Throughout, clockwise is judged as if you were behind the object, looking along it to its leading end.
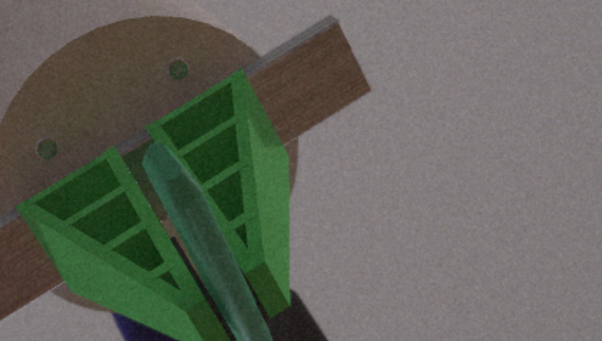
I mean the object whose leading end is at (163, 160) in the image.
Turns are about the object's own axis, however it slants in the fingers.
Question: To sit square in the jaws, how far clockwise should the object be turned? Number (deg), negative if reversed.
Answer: -4
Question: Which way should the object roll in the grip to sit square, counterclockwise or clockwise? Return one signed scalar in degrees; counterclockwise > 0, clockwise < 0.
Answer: 4
